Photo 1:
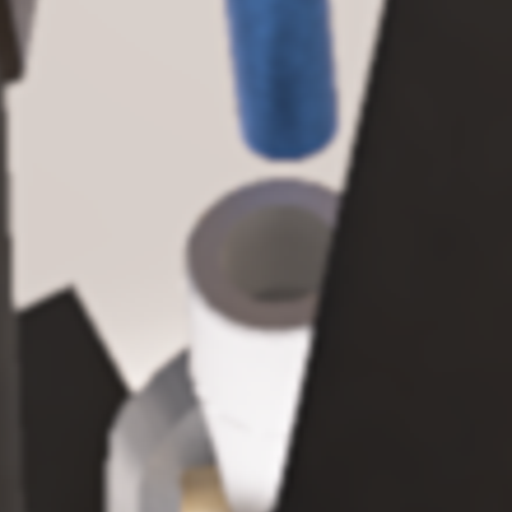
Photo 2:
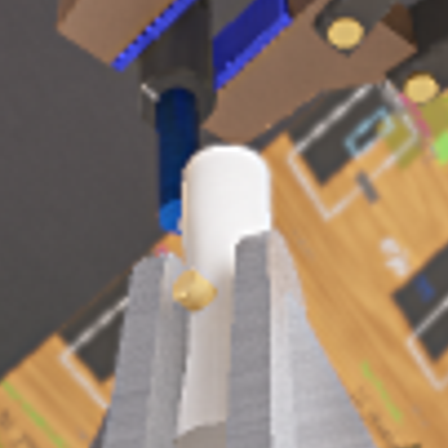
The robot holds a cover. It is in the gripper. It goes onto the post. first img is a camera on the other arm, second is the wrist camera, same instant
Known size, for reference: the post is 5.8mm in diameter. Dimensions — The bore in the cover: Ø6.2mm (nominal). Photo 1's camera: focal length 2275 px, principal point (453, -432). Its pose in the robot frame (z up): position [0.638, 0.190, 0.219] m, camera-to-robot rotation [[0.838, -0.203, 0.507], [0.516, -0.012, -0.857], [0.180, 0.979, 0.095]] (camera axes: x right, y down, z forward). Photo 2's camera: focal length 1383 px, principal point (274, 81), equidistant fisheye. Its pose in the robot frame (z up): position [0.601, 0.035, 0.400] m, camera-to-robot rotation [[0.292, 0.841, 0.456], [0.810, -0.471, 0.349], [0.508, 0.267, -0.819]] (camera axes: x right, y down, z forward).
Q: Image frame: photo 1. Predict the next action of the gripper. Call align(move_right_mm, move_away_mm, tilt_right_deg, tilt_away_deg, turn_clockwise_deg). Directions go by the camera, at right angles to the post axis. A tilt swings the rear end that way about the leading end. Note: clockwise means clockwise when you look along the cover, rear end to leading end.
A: align(1.2, 8.4, 2, -3, 0)
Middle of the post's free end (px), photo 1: (289, 123)
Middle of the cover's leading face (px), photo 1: (279, 252)
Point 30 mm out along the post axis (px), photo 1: (321, 444)
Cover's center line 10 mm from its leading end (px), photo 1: (284, 362)
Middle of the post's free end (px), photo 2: (182, 217)
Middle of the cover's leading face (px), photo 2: (225, 177)
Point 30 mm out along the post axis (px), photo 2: (191, 401)
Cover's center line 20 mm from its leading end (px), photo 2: (224, 295)
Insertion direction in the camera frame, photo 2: [-0.08, -0.58, 0.81]
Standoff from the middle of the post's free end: 0.5 mm
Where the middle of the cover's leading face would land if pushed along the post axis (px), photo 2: (225, 175)
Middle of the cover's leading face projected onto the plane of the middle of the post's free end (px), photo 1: (279, 247)

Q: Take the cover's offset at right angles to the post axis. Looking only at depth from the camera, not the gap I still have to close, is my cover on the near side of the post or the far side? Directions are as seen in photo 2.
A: It's on the near side.

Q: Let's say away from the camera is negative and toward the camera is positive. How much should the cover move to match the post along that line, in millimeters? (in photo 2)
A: -6.3 mm

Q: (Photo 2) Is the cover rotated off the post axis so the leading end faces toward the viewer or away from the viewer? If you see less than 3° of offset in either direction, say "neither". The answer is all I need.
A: neither
